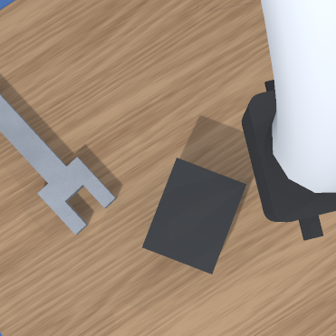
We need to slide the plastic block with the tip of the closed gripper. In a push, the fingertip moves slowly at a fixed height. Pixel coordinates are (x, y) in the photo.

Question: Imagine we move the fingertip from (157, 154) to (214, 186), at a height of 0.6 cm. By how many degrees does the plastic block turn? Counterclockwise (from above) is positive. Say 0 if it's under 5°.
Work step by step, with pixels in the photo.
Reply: In the photo, it goes mostly right.
The center of mass is at (194, 215).
The push's line passes above the center of mass.
Pushing right, above the center of mass, turns it clockwise.
Answer: -47
